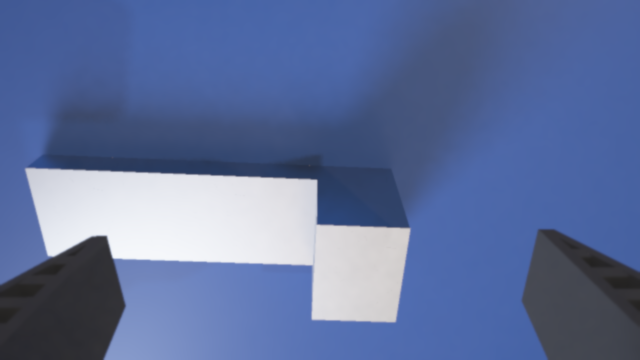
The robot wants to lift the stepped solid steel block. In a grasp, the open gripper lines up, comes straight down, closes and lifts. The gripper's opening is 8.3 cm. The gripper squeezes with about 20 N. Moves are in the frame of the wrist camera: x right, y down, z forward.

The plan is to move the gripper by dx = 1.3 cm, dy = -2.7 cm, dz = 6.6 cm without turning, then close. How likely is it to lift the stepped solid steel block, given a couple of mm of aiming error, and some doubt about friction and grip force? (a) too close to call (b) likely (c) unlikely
c

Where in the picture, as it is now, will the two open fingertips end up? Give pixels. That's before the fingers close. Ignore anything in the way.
[236, 154] and [480, 150]

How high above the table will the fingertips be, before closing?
1.6 cm

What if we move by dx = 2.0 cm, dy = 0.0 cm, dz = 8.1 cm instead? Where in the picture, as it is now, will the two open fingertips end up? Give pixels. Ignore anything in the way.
[264, 229] and [487, 226]
